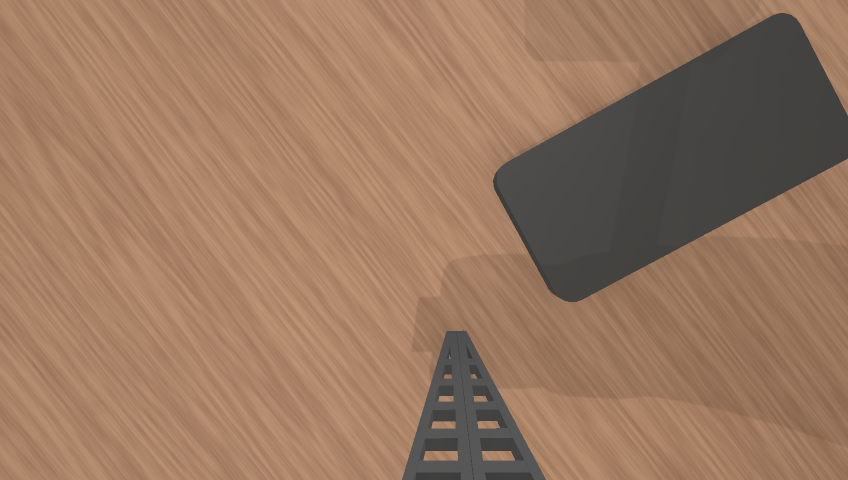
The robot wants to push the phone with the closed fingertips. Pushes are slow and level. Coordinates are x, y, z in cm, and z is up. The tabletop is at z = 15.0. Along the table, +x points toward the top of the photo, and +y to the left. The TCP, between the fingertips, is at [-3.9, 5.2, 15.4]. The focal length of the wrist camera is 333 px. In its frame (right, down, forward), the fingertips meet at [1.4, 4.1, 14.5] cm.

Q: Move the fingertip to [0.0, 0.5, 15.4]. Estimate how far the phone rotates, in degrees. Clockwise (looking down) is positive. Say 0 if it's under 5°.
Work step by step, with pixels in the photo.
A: The push goes from [456, 335] to [565, 246].
In the photo, it goes mostly right.
The center of mass is at [667, 162].
The push's line passes through the center of mass.
Pushing right, through the center of mass, slides it with almost no turn.
Answer: 0
